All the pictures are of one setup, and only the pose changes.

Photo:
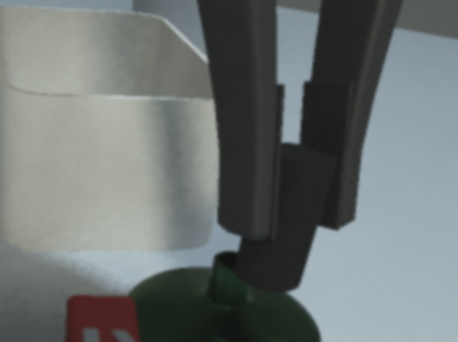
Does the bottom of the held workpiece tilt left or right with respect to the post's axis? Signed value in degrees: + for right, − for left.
-0.1
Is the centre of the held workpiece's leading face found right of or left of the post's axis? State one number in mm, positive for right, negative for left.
+8.8
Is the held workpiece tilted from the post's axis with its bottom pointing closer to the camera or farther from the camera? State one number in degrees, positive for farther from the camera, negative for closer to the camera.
-5.8

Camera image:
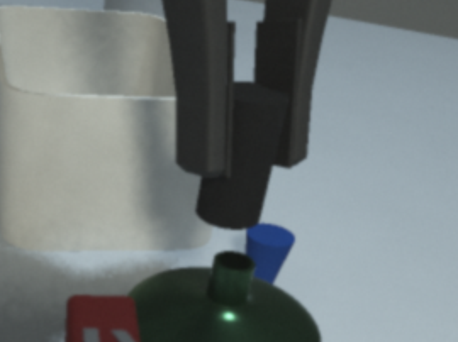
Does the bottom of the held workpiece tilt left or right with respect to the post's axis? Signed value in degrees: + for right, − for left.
+0.6
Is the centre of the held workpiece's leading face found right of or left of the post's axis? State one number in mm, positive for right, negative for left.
-4.5
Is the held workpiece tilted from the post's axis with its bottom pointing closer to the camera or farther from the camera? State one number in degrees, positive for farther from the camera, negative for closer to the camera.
+0.5

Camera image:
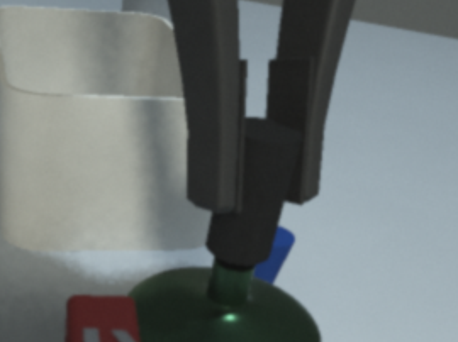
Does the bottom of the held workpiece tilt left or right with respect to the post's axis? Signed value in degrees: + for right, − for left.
0.0
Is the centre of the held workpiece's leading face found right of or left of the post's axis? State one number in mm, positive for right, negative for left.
0.0
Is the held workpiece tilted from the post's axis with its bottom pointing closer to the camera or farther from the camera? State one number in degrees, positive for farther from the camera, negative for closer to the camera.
0.0

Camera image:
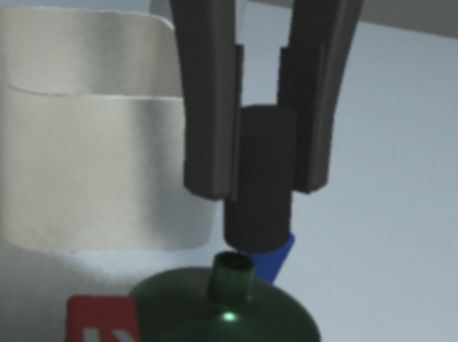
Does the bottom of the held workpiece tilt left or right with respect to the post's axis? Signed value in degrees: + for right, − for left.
+10.7
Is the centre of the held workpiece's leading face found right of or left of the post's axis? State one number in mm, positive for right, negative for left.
+3.9
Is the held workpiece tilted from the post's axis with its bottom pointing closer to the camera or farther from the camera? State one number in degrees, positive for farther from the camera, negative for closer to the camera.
+8.4
